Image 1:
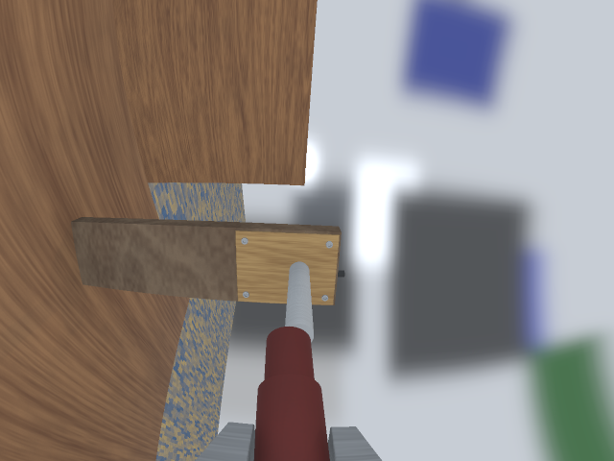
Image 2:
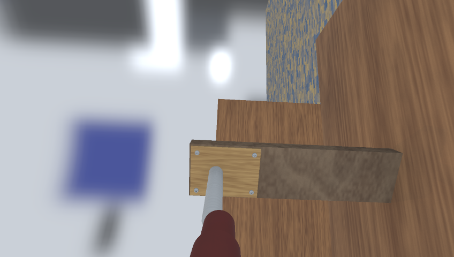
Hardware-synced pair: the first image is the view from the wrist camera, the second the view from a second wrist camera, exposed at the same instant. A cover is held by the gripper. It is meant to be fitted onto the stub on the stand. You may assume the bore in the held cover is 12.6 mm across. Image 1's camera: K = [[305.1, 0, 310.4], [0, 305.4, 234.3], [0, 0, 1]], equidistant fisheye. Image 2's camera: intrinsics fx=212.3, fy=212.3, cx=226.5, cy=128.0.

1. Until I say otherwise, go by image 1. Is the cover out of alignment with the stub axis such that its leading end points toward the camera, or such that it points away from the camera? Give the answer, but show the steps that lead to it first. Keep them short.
Leading end at [288, 341]
30 mm back along its center line: [290, 406]
If it were straight, that would be at [286, 397]
The difference has a component of 9.7 px away from the camera
At about 2.01 px/mm, that's 9.7 / 2.01 = 4.8 mm
Its rear end leans asin(4.8 / 30) = 9° that way, so its leading end points toward the camera
Final answer: Toward
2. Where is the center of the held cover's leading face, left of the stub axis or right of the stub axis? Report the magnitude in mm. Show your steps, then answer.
Leading end at [288, 341], stub at [299, 335]
Gap along the axis ≈ 3.8 mm
Pushed straight on, it lands at [288, 336]
Its miss has a component of 10.3 px left
Scale that way ≈ 2.5 px/mm
Offset = 10.3 / 2.5 = 4.1 mm
Final answer: Left, 4.1 mm
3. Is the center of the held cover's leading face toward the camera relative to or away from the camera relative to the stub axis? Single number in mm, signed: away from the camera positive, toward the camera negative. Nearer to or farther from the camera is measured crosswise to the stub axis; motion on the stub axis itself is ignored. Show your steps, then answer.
Image 1: leading end at [288, 341], stub at [299, 335]
Image 2: leading end at [219, 225], stub at [212, 220]
Let g be the gap along the axis, d the offset away from image 1's camera, and s the offset to the right in image 1
s ≈ -4.1 mm
In image 1 it looks 2.3 mm out along the axis: 0.59 g + 0.81 d + 0.02 s = 2.3
In image 2 it looks 1.9 mm out along the axis: 0.59 g - 0.81 d + 0.03 s = 1.9
Solving: g = 3.7 mm, d = 0.2 mm
Final answer: 0.2
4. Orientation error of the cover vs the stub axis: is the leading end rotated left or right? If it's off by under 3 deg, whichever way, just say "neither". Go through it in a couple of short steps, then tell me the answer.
Leading end at [288, 341]
30 mm back along its center line: [290, 406]
If it were straight, that would be at [286, 397]
The difference has a component of 4.0 px right
At about 3.18 px/mm, that's 4.0 / 3.18 = 1.3 mm
Its rear end leans asin(1.3 / 30) = 2° that way, so its leading end points left
Final answer: neither
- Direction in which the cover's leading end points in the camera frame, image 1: [-0.07, -0.44, 0.89]
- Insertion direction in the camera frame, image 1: [-0.03, -0.29, 0.96]
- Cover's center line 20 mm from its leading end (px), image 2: [216, 247]
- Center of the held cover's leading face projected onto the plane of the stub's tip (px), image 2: [219, 220]
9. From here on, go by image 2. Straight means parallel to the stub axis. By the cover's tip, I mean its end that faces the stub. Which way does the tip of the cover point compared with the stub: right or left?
Right
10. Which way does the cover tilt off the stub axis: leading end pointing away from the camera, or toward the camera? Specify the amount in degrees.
Away, 9 deg
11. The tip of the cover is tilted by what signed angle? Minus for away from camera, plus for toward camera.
-9°
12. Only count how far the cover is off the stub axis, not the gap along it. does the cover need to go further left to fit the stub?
yes
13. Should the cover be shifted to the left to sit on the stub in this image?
Yes
